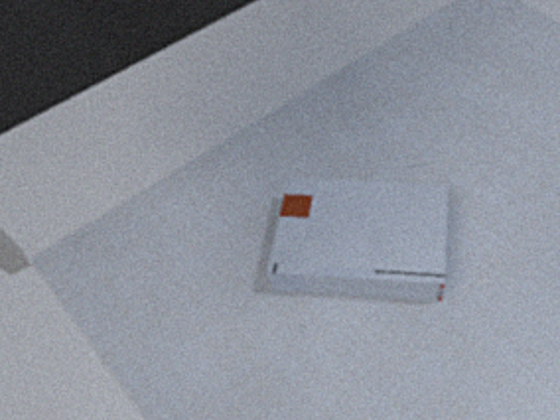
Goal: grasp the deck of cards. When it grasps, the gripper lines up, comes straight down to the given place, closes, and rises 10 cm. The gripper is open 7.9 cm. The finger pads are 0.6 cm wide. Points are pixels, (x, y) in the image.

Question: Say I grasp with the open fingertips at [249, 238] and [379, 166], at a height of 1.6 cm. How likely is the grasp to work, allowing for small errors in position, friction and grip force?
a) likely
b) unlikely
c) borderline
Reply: b
